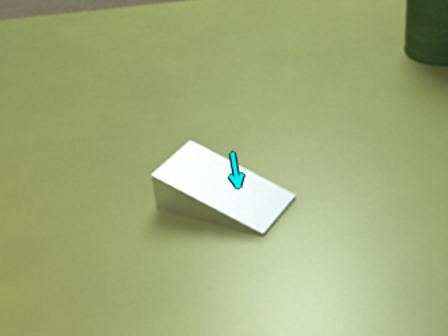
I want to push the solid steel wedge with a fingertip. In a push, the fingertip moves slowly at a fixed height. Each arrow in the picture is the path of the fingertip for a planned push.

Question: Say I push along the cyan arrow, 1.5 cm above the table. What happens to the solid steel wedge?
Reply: It slides, and turns clockwise by about 35° (seen from above).
